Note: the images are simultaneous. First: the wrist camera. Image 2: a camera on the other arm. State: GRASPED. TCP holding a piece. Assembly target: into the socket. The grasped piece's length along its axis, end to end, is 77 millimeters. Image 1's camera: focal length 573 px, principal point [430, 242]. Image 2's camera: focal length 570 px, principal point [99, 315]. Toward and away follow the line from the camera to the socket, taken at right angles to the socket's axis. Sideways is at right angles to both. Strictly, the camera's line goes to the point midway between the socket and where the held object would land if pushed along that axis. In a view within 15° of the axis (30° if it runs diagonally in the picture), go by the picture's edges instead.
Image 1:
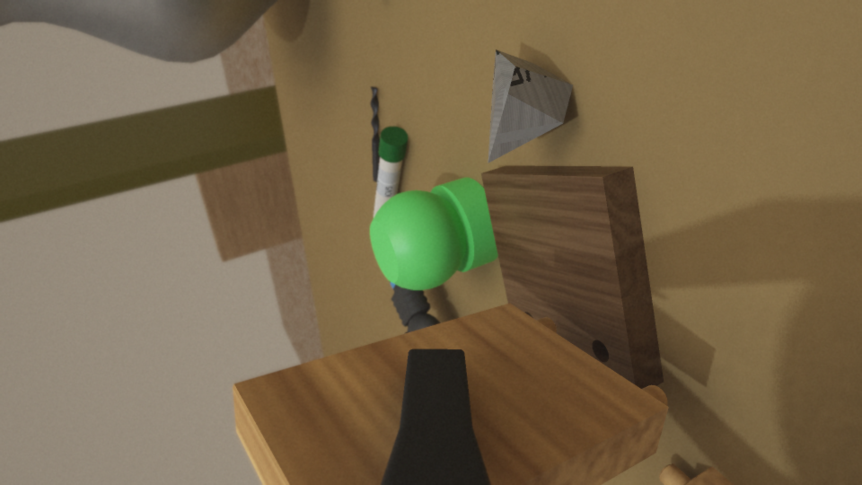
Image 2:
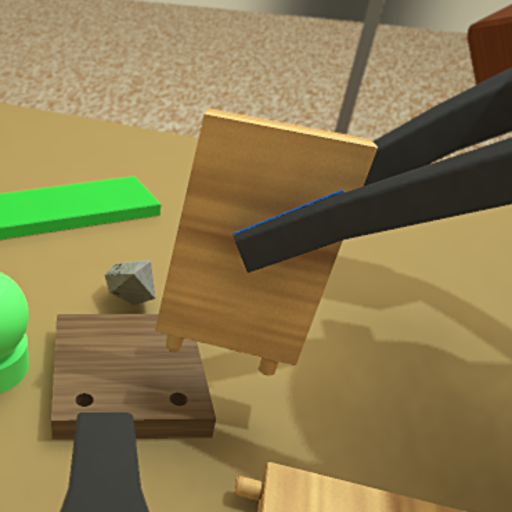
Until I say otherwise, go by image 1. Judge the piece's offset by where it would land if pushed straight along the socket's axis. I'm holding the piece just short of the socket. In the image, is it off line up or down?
down
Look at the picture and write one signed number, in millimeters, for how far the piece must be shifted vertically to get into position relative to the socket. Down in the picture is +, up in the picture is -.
-9.5 mm
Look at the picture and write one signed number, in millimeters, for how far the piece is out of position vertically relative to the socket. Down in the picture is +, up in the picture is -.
+9.5 mm
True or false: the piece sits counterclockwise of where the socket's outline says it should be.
False.
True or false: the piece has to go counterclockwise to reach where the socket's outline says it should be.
True.
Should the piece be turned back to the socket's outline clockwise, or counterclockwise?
counterclockwise
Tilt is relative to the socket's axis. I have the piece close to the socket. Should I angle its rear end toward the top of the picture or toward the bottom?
Bottom
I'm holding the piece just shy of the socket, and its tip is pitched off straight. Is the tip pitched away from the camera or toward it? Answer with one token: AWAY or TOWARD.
AWAY
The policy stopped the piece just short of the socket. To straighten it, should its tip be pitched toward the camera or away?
Its tip should be pitched toward the camera.
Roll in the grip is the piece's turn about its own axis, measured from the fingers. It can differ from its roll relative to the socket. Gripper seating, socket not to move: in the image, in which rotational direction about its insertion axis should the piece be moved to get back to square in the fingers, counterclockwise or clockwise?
Counterclockwise
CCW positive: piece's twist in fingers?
-7°
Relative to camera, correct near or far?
Far
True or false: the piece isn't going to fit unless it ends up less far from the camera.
False
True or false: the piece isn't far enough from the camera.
True
